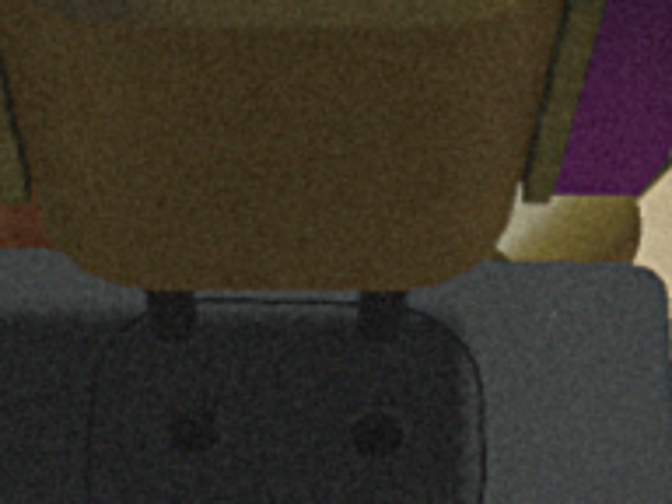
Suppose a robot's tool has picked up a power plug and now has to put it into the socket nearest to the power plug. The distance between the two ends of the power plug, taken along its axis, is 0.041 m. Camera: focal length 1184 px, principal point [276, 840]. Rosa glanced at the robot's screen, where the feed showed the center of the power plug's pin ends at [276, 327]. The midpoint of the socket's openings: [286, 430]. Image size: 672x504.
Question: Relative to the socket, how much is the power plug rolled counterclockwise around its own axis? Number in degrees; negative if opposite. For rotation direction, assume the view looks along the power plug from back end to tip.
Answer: 2
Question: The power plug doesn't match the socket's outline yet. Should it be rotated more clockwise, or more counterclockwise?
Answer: It should be rotated more clockwise.
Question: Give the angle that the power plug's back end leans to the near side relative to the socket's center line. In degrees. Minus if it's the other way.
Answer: 0
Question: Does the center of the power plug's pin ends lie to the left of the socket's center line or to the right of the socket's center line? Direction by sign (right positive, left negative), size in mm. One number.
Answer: -1
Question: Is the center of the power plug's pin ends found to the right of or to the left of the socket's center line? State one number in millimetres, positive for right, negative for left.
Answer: -1
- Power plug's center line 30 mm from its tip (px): [276, 15]
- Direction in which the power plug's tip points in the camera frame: [0.00, 0.29, 0.96]
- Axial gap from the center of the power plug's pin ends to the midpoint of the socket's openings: 15 mm
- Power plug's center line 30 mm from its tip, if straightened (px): [276, 15]
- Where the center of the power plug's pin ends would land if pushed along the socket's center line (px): [276, 427]
